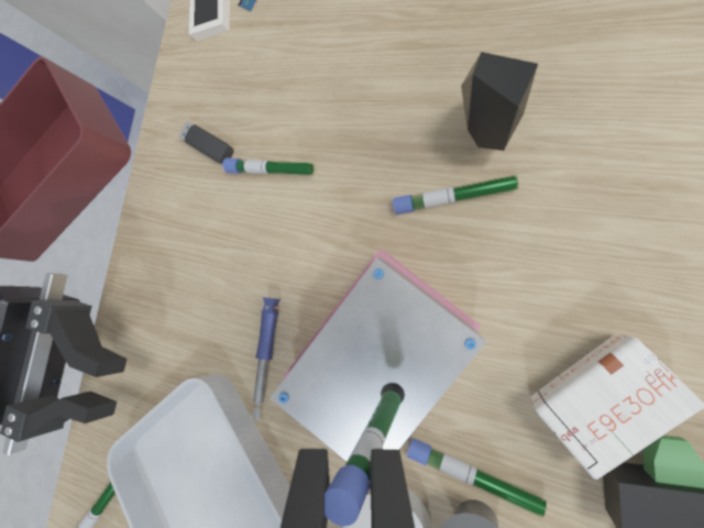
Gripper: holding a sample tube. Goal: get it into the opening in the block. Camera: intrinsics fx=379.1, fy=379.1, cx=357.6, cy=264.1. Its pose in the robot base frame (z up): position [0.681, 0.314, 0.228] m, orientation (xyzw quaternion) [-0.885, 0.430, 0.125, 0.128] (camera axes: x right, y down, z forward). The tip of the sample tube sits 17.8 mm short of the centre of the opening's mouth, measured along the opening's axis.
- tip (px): (391, 399)
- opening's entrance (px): (392, 394)
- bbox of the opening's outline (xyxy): [380, 382, 405, 406]
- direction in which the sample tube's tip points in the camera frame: [0.28, -0.07, 0.96]
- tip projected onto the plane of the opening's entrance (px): (392, 385)
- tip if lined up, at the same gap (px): (391, 409)
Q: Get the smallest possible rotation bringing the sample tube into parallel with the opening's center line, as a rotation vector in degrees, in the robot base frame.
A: [7, 7, 2]
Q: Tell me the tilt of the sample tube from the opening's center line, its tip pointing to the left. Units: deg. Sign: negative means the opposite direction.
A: -10
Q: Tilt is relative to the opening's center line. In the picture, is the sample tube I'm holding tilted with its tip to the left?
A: No
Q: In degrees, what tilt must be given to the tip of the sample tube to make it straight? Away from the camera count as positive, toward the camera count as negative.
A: +2°
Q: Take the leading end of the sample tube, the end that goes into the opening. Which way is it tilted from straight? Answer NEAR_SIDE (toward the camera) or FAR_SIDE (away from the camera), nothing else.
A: NEAR_SIDE
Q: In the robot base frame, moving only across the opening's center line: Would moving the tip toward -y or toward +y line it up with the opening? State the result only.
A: -y
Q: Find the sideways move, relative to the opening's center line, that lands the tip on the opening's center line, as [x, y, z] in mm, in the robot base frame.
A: [-3.7, -2.7, -0.8]
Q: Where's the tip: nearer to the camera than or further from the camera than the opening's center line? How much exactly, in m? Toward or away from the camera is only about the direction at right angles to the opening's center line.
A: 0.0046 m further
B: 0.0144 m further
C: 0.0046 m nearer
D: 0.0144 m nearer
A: C
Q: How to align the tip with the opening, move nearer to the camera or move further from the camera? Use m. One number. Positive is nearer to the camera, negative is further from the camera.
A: -0.0046
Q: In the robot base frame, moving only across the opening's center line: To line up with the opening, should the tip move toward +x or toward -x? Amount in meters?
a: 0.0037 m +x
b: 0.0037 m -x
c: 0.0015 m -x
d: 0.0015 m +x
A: b
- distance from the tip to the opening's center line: 0.0046 m
